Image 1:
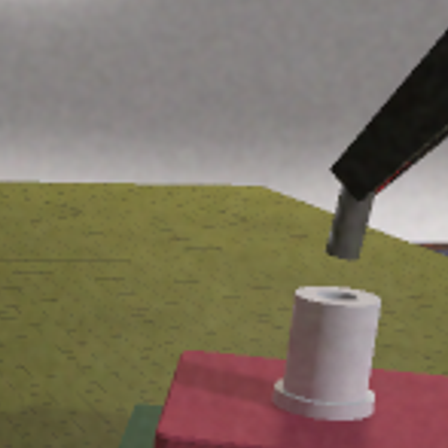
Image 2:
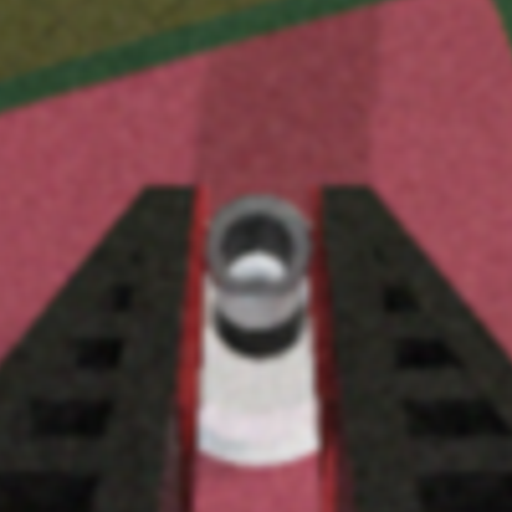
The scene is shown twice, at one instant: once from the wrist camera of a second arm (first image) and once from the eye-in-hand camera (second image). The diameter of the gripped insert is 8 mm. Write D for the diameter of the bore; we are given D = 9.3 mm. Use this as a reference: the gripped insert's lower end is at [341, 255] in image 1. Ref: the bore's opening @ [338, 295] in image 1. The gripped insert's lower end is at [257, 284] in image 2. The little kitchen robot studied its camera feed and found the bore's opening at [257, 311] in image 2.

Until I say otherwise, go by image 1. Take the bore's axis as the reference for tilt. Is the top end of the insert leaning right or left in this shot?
Right.

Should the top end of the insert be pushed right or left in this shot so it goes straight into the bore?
Left.

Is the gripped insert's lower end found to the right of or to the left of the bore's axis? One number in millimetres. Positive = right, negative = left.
-0.5

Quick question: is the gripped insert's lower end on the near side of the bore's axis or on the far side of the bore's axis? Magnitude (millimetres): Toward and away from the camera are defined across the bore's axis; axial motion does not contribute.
0.1 mm to the far side
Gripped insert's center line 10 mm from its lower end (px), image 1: [352, 213]
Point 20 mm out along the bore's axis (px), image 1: [350, 210]
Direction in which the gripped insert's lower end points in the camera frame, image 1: [-0.15, 0.90, 0.41]
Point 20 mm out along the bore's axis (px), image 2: [257, 262]
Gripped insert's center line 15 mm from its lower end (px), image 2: [257, 263]
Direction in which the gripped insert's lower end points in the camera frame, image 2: [0.00, 0.10, 0.99]
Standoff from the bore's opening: 9.5 mm
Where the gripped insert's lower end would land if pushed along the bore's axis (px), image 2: [258, 305]
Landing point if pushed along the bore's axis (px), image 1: [335, 295]
